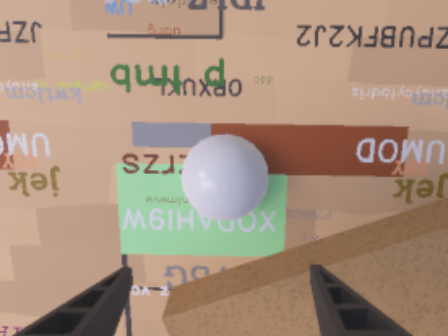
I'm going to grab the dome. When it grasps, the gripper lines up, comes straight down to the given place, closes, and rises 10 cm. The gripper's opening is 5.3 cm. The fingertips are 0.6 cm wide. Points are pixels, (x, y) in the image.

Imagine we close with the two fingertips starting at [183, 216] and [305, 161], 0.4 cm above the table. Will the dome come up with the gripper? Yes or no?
Yes
